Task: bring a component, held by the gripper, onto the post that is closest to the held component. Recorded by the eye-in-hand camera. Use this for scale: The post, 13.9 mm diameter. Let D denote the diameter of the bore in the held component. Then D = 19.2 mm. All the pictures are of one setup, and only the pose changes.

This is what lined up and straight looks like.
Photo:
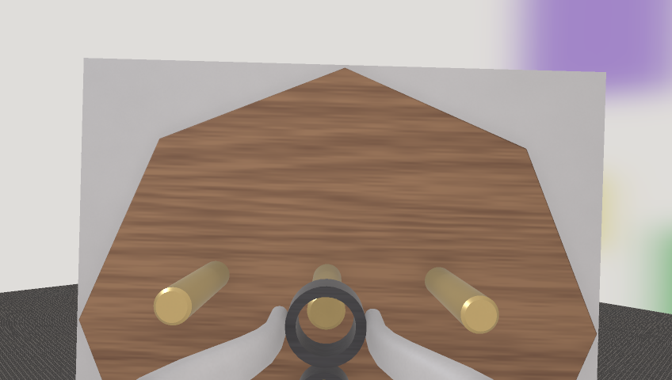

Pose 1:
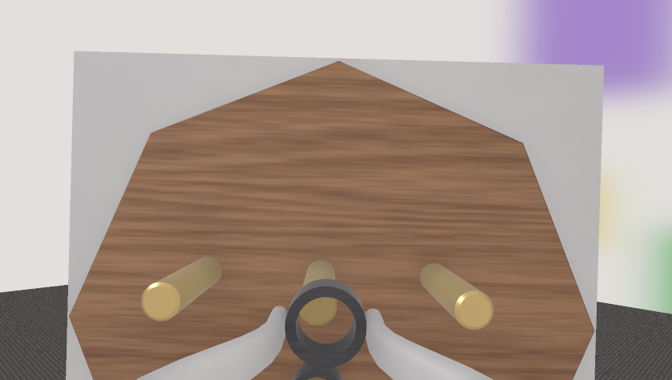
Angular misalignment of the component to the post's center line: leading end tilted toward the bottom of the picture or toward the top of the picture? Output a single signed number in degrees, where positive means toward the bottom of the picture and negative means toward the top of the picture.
0
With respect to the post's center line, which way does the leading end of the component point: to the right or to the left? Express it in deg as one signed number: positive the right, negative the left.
0

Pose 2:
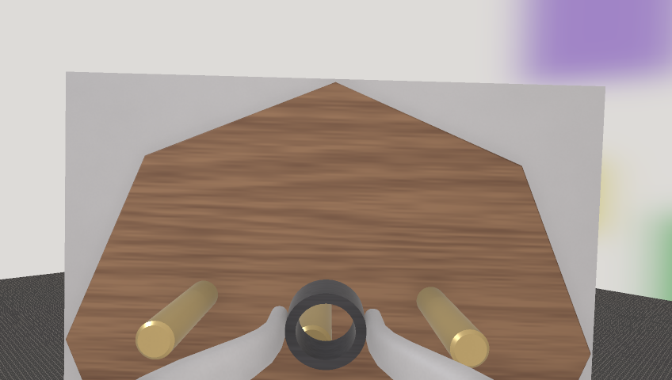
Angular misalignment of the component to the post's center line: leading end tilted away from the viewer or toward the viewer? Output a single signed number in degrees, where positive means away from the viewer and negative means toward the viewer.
-7

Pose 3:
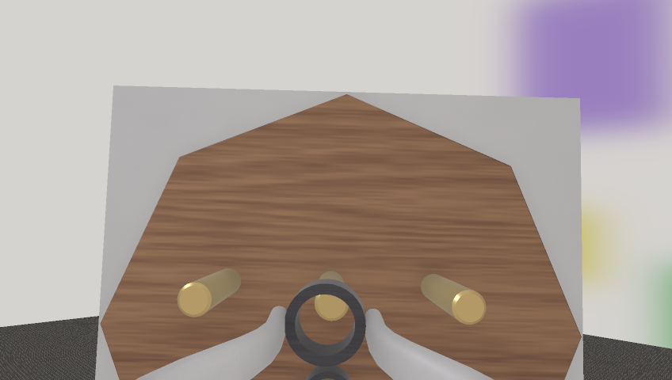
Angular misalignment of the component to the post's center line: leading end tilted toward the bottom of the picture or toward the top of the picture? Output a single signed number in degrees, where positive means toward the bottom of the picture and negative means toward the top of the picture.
0
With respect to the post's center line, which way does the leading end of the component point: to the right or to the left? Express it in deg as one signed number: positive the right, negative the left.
3

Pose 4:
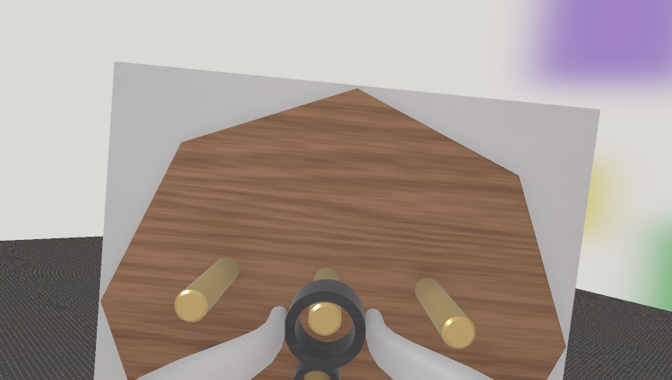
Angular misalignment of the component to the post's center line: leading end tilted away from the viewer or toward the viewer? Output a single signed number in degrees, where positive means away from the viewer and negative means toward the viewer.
-3
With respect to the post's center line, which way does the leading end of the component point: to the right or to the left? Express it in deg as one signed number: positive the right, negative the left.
2

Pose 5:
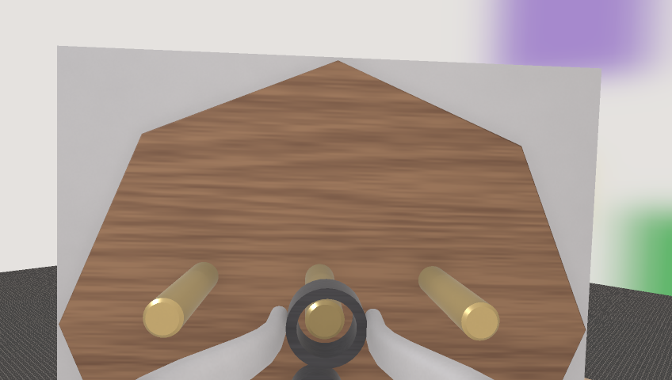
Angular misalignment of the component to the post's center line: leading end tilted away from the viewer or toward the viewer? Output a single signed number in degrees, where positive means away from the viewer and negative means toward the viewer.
0
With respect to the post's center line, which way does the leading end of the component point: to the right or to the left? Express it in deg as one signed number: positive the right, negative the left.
0
